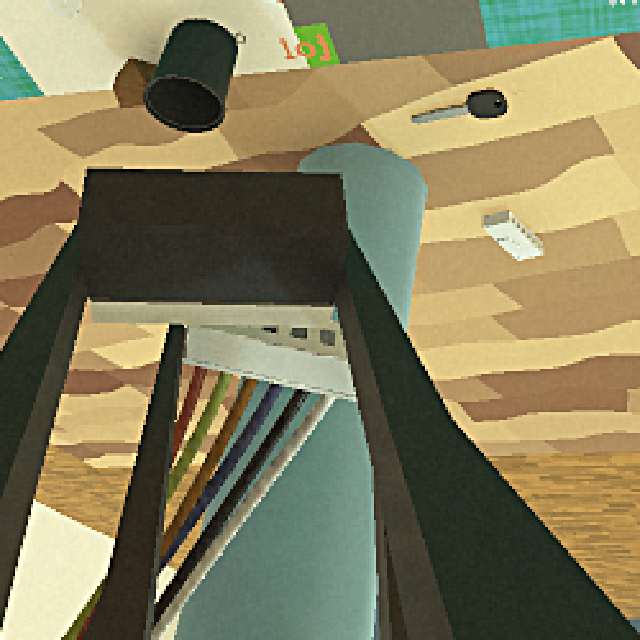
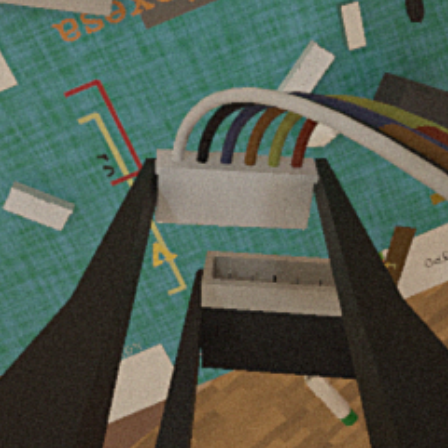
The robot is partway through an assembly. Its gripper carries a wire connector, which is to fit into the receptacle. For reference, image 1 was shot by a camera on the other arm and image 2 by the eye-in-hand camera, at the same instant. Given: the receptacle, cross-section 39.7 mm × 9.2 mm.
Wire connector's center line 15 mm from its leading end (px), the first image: (273, 360)

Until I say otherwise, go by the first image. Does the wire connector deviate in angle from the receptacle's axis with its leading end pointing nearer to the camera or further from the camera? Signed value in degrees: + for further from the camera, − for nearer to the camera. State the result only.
0

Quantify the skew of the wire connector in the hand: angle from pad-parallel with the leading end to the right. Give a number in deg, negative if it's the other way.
+7
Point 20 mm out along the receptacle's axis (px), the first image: (210, 344)
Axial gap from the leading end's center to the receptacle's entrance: 15.2 mm
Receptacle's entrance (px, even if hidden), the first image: (211, 293)

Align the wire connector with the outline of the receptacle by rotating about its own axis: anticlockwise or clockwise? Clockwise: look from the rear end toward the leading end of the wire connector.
Clockwise

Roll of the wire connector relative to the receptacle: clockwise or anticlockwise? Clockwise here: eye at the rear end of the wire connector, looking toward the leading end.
Anticlockwise
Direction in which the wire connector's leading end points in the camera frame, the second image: [-0.11, 0.93, 0.35]
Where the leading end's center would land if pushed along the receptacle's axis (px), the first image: (291, 288)

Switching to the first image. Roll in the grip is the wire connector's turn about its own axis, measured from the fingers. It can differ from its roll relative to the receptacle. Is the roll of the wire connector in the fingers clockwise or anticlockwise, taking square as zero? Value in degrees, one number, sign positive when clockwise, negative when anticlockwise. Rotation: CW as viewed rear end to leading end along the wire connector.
-6
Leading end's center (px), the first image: (285, 327)

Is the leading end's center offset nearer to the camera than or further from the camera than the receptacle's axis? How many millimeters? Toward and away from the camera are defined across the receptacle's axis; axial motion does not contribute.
Further, 2.9 mm

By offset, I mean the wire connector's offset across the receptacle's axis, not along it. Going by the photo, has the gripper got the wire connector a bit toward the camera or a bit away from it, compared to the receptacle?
A bit away from the camera, 2.9 mm.
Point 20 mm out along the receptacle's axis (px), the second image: (290, 207)
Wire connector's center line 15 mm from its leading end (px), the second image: (237, 166)
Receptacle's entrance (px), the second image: (286, 271)
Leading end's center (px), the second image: (230, 216)
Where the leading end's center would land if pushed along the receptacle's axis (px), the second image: (229, 264)

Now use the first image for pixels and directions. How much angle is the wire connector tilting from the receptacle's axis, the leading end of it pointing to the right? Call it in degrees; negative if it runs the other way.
+5

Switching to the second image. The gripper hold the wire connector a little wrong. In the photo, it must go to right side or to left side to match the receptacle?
Right side

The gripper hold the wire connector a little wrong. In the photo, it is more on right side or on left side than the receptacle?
Left side
